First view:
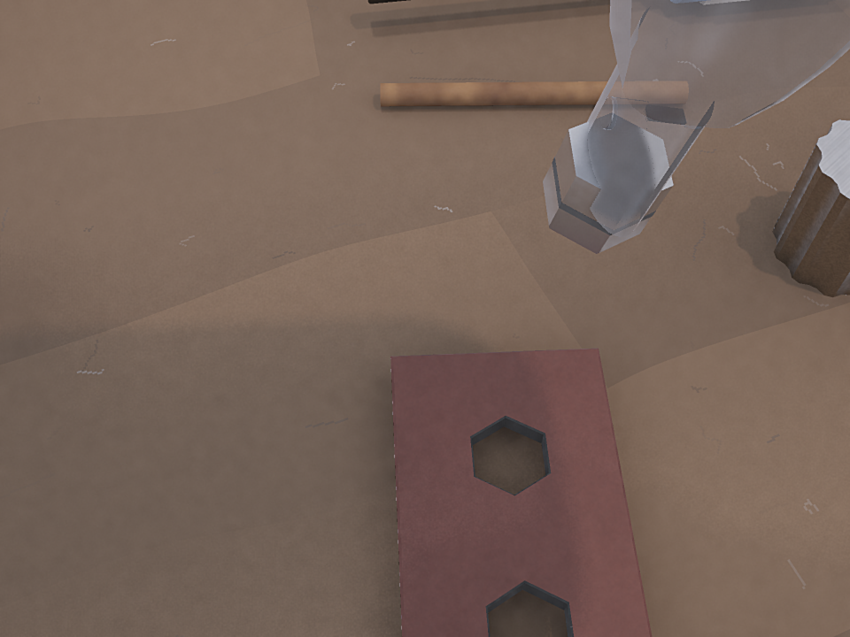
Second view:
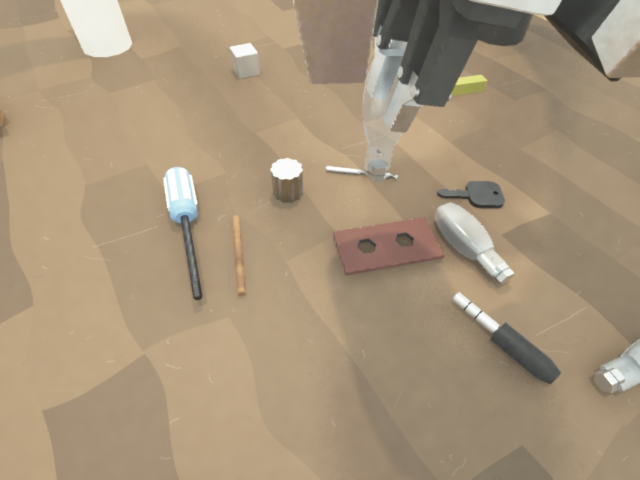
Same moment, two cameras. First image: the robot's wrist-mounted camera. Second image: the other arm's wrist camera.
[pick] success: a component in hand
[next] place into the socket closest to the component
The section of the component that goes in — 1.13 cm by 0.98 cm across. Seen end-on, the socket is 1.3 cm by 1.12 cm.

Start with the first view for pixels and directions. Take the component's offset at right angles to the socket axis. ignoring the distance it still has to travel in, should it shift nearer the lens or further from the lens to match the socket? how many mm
nearer the lens, 1 mm
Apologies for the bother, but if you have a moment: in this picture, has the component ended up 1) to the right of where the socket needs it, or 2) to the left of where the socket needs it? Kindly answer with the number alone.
1
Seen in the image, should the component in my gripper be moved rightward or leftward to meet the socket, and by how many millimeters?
Leftward, 3 mm
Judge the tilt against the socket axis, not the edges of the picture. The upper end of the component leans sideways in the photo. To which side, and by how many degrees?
Right, 11°
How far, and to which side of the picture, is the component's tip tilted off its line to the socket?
11° to the left
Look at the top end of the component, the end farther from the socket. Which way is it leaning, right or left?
Right
